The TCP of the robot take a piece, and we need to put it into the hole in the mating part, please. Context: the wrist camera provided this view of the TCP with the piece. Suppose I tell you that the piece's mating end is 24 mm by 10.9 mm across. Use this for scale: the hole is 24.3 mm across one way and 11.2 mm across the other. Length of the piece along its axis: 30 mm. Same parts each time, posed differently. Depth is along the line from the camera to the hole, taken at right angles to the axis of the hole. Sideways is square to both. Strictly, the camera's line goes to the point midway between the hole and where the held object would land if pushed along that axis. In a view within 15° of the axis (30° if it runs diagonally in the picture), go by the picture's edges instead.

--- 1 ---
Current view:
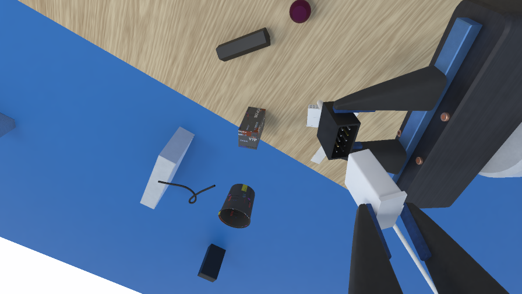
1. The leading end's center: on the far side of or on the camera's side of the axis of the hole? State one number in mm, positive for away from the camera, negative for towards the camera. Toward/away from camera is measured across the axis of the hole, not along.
-2
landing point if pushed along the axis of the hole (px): (340, 141)
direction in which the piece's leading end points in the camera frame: [-0.21, -0.66, 0.72]
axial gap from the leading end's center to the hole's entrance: 21 mm

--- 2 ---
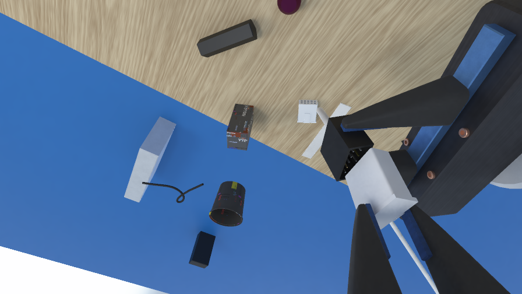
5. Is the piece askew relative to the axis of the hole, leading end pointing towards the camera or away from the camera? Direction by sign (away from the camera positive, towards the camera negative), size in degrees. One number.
+8
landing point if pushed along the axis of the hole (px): (363, 161)
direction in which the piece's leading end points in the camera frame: [-0.04, -0.71, 0.70]
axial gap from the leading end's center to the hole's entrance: 3 mm

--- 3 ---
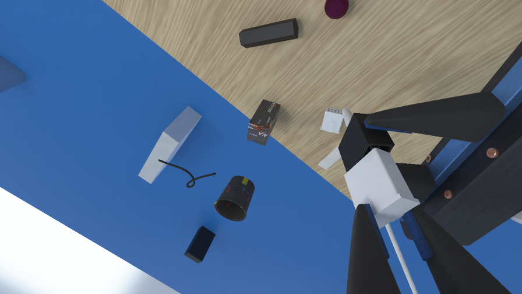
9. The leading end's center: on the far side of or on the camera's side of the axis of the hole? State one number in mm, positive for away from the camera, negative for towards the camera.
0
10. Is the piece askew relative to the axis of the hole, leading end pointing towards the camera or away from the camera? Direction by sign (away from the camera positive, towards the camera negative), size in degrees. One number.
0
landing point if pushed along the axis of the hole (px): (365, 164)
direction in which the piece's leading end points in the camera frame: [-0.04, -0.71, 0.70]
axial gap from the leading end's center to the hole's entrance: 0 mm

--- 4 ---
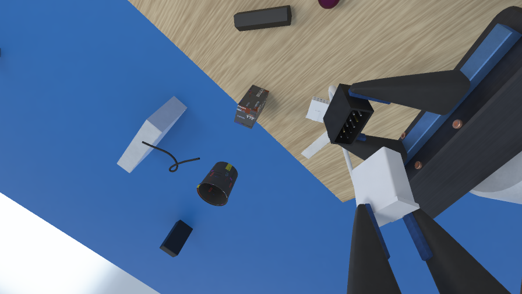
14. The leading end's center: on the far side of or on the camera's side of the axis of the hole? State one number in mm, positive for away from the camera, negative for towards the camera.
+6
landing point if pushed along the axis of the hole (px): (361, 132)
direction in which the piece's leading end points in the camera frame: [0.11, -0.76, 0.64]
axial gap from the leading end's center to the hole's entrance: 23 mm

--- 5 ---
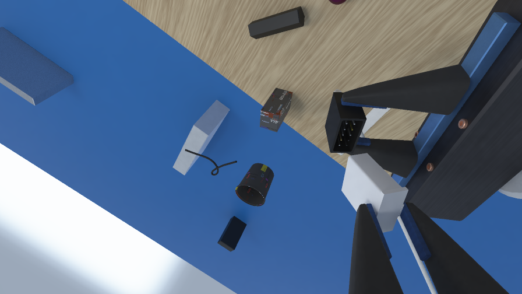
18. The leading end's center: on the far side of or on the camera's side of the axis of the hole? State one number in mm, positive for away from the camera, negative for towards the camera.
+7
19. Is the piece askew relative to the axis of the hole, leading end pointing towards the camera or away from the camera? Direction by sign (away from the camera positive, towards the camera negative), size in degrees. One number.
+7
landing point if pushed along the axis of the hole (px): (346, 145)
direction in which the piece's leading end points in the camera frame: [-0.22, -0.53, 0.82]
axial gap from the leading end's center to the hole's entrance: 20 mm

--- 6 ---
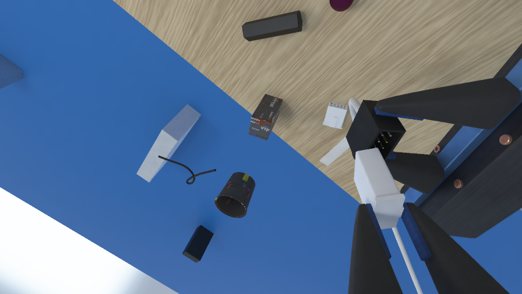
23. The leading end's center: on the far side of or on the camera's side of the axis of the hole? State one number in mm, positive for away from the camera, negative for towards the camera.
+3
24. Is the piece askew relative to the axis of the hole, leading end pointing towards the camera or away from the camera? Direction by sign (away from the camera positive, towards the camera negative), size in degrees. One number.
0
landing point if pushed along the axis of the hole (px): (363, 160)
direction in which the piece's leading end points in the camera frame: [-0.04, -0.71, 0.70]
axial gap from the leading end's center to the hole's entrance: 3 mm

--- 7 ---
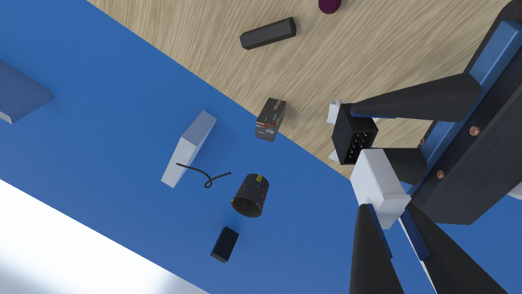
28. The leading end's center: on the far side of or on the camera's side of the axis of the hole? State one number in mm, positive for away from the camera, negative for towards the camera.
0
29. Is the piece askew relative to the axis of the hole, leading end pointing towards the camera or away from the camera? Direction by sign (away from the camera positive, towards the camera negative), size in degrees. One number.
0
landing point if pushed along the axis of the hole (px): (358, 148)
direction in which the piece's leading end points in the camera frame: [-0.04, -0.71, 0.70]
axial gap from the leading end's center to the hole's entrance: 12 mm

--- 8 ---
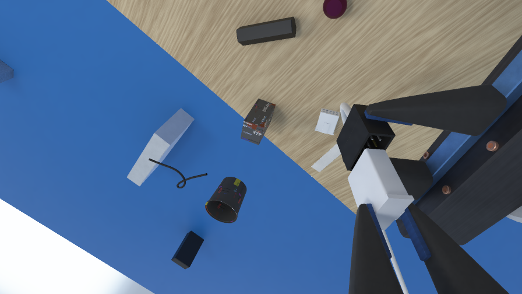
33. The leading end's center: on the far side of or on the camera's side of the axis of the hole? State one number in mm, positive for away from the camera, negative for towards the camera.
+5
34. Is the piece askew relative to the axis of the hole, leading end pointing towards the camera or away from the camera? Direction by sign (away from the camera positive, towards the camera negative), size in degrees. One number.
-1
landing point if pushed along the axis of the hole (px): (364, 163)
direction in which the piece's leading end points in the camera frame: [-0.03, -0.71, 0.71]
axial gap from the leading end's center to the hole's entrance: 1 mm
